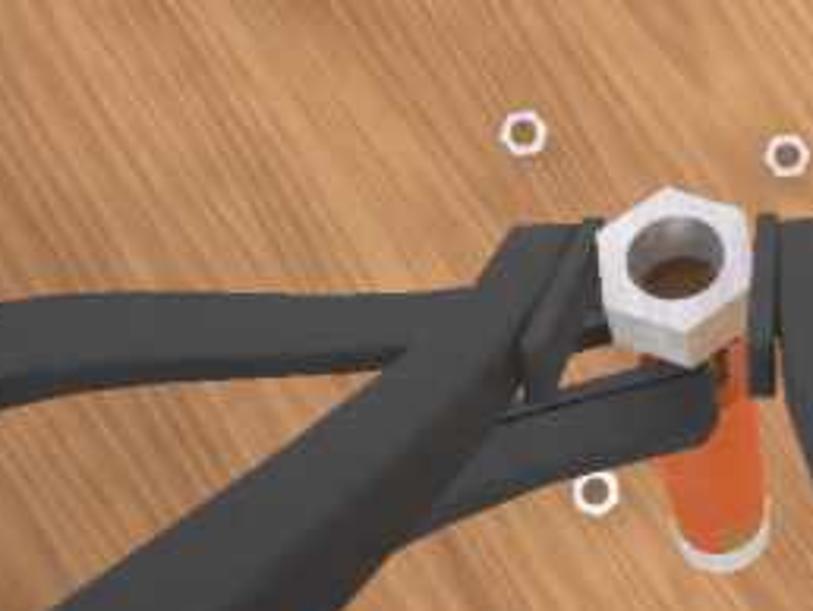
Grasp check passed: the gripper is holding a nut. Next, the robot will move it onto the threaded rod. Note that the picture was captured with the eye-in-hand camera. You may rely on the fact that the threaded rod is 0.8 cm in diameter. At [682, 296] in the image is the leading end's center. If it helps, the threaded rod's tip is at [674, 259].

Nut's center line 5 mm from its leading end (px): [677, 267]
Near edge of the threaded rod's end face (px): [680, 293]
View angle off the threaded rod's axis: 33°
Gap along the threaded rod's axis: 0.0008 m
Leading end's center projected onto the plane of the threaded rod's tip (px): [683, 301]
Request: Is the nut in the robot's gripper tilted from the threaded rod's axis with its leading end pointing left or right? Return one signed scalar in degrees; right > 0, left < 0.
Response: 0
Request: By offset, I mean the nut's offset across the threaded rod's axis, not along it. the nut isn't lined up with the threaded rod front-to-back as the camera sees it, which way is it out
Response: forward, toward the camera
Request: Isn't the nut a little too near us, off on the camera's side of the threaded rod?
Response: Yes
